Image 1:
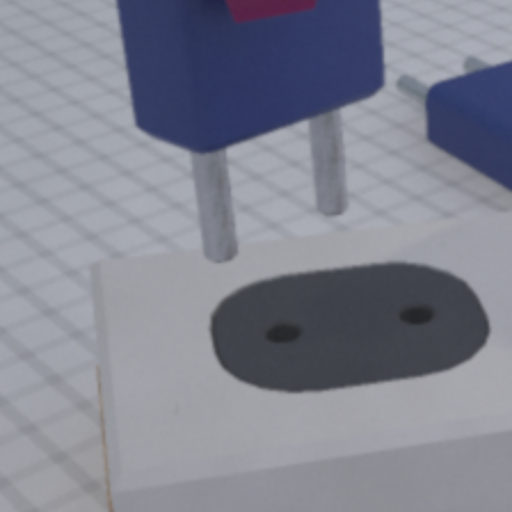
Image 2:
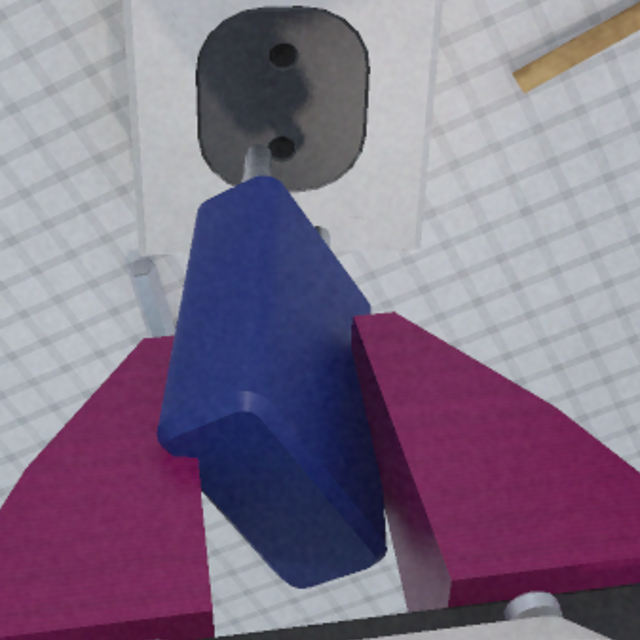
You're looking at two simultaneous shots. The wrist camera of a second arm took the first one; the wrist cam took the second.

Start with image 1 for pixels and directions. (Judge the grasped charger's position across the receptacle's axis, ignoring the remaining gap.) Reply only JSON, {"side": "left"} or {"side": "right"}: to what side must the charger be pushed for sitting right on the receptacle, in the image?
{"side": "right"}
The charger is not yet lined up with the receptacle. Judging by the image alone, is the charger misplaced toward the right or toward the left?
Toward the left
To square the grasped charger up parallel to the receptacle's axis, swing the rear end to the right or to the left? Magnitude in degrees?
Right, 1 degree
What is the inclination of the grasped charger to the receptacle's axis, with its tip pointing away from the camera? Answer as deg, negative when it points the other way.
-5
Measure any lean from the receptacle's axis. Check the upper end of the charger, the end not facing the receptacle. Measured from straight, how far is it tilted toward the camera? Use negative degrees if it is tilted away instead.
-5°
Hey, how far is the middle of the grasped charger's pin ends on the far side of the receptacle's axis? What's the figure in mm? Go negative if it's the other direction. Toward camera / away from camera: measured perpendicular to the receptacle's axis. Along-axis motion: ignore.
-1.4
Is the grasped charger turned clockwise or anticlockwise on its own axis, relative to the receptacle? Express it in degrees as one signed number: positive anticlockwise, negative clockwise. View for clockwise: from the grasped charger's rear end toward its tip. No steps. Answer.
32
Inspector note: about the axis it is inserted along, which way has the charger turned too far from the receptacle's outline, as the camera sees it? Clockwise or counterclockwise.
counterclockwise
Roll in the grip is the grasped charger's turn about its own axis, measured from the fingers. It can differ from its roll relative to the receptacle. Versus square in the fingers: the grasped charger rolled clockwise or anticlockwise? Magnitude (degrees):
Anticlockwise, 30 degrees
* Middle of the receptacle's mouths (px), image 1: x=350, y=322
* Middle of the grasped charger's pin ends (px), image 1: x=278, y=233
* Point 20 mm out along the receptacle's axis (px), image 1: x=343, y=195
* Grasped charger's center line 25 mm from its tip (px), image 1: x=258, y=47
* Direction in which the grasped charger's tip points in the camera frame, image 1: [0.02, 0.87, 0.49]
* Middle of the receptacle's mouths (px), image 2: x=282, y=104
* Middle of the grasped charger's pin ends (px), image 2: x=288, y=195
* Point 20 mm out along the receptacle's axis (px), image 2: x=290, y=165
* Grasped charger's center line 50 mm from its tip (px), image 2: x=277, y=429
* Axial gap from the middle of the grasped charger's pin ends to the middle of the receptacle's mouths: 15.5 mm
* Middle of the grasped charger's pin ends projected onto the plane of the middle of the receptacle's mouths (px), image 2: x=282, y=146
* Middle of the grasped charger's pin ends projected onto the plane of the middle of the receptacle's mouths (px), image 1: x=286, y=331
